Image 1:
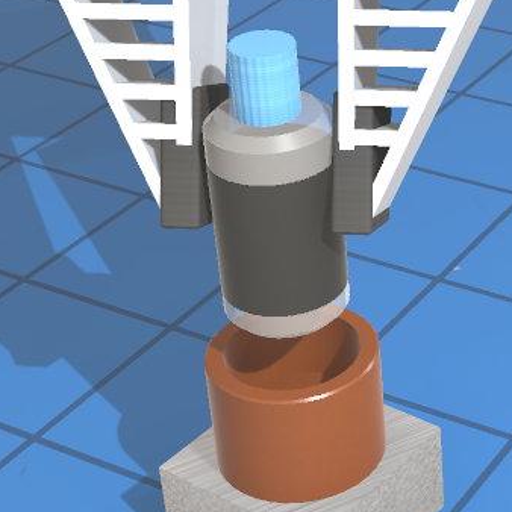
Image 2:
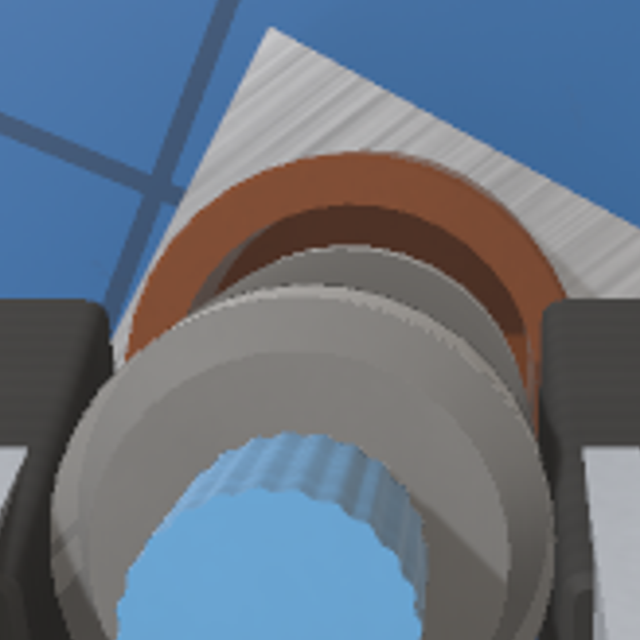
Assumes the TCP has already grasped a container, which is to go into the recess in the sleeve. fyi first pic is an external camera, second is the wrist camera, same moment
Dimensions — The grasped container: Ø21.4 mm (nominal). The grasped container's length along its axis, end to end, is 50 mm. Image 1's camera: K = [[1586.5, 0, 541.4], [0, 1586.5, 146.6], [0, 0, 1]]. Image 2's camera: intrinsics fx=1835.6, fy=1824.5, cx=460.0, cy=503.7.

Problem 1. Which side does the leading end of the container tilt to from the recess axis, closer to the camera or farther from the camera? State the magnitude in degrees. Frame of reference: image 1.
0.0 degrees
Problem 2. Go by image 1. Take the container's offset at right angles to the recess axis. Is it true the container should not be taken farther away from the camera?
Yes
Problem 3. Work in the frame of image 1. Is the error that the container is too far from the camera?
Yes
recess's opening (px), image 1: [292, 348]
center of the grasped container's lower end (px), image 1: [287, 308]
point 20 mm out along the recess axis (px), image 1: [282, 251]
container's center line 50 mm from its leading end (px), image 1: [261, 44]
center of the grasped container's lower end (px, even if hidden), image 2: [352, 417]
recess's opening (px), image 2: [354, 386]
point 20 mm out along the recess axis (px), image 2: [333, 436]
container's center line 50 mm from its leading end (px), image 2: [269, 636]
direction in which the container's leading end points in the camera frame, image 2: [0.00, -0.20, 0.98]
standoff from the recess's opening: 8 mm
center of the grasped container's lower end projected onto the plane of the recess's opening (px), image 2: [358, 399]
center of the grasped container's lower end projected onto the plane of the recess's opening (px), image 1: [291, 345]
